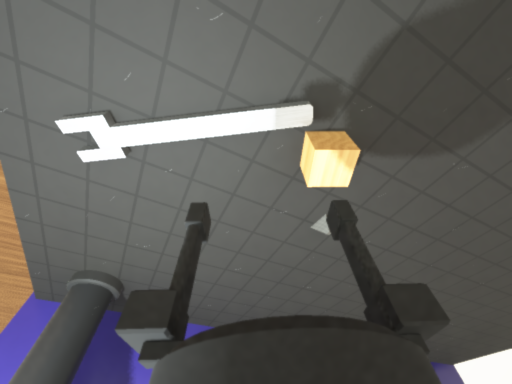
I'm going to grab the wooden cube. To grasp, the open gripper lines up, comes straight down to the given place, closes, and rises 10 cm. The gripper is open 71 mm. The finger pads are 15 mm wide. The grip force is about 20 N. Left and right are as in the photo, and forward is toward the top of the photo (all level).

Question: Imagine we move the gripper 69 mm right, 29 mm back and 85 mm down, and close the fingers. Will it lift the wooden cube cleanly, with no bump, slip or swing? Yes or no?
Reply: No

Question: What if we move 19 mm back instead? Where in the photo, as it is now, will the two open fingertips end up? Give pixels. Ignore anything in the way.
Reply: [213, 234] and [322, 232]

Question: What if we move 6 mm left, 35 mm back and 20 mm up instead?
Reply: [202, 275] and [315, 272]

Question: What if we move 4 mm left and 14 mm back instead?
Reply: [206, 228] and [317, 226]

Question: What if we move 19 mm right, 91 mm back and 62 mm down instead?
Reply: [246, 233] and [311, 231]

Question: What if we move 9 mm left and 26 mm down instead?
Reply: [202, 186] and [304, 184]

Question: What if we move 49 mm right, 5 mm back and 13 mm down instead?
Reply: [287, 202] and [394, 201]

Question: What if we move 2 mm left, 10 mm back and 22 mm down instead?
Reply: [213, 201] and [313, 200]

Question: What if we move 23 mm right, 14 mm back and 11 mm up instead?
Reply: [249, 241] and [367, 239]
